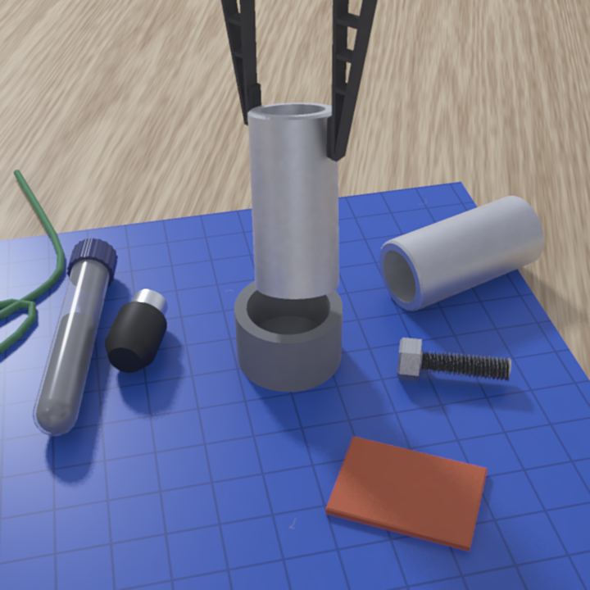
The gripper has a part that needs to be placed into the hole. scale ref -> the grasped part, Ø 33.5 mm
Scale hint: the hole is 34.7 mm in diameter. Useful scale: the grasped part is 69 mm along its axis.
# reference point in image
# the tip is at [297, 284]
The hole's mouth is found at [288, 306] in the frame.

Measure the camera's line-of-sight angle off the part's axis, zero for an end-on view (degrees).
70°
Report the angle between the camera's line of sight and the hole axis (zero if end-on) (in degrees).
50°
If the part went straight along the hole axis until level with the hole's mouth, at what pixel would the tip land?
[297, 313]
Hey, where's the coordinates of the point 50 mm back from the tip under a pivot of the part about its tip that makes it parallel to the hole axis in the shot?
[296, 177]
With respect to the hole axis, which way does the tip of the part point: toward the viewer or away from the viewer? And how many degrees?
Toward, 19°
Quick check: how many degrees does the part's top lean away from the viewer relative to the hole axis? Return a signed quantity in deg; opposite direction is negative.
19
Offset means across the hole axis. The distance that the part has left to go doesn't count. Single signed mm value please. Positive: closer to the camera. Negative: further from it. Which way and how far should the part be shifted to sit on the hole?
-4.4
